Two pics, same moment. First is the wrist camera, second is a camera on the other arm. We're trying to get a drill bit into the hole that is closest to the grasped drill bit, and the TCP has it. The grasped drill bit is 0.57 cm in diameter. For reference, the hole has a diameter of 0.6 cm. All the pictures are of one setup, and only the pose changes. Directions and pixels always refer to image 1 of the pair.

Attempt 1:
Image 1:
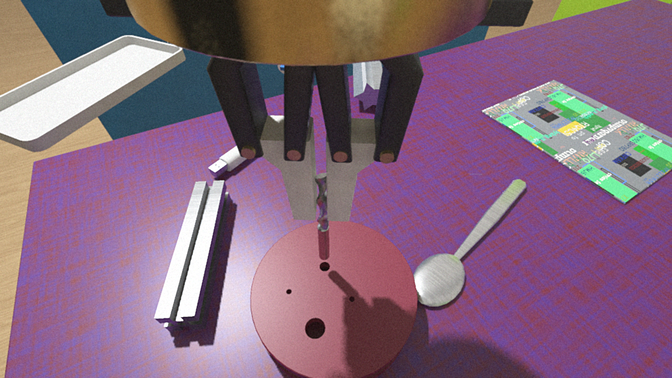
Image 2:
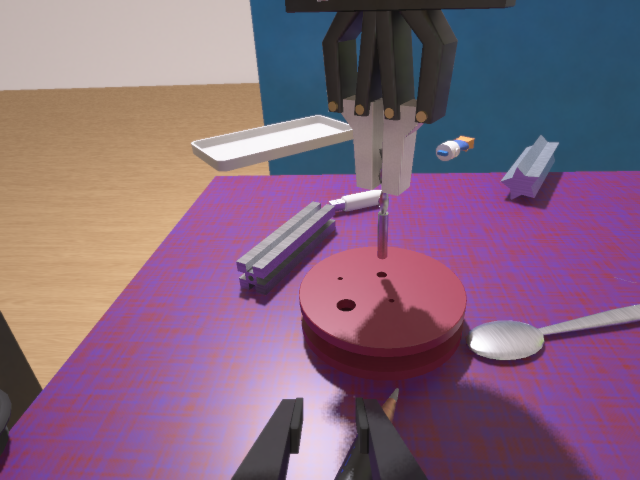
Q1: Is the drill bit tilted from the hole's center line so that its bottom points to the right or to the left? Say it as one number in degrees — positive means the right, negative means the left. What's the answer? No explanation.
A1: 0
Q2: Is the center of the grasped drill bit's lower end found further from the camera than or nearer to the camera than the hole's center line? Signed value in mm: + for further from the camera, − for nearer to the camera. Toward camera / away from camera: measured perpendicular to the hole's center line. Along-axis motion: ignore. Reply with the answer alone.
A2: 0
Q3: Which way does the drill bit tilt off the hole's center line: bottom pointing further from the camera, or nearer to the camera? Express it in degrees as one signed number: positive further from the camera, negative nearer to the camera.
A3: 0
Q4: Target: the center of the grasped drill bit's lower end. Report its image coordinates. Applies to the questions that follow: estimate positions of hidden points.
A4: [324, 255]
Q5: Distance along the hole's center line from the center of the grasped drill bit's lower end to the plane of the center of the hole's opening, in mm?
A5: 12 mm

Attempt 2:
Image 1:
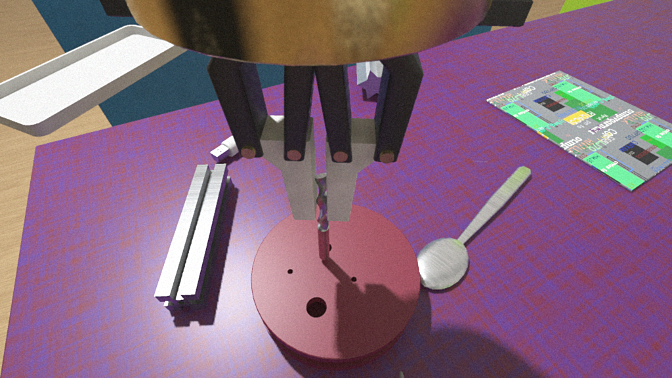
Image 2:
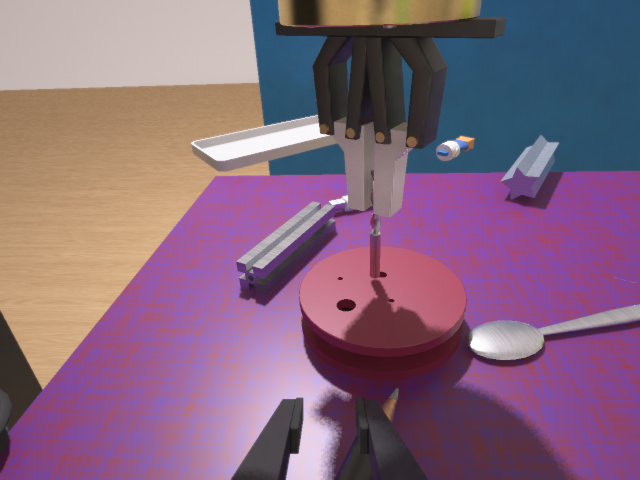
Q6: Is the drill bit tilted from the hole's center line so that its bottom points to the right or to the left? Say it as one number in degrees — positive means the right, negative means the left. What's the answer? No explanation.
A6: 0
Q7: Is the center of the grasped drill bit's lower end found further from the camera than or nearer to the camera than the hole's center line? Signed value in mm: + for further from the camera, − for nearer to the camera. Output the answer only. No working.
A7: -7
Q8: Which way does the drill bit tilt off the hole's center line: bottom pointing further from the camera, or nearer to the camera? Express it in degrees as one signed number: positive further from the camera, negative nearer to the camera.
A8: 0
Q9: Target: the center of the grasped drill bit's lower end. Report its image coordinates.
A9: [324, 255]
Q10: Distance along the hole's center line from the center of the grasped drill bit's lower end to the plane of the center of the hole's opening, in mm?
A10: 3 mm

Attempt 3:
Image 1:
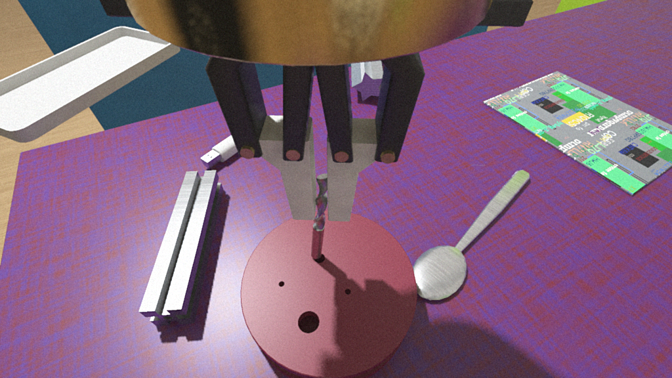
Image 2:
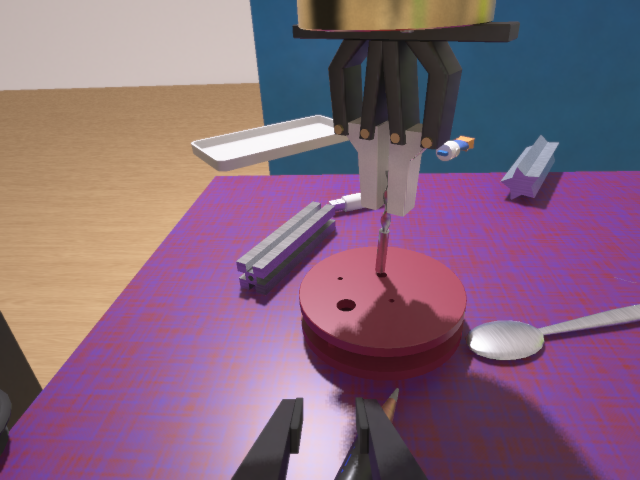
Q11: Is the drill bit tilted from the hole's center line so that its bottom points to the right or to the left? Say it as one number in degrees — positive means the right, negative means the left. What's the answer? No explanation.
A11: -5
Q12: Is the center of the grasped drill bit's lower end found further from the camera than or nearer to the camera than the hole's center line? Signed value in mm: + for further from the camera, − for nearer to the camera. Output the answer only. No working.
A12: 2
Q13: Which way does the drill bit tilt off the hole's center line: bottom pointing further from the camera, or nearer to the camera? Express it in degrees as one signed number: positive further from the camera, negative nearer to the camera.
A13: 1
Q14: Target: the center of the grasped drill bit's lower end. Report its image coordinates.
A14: [316, 254]
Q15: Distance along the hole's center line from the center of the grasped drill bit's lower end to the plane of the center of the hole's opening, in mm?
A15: 1 mm
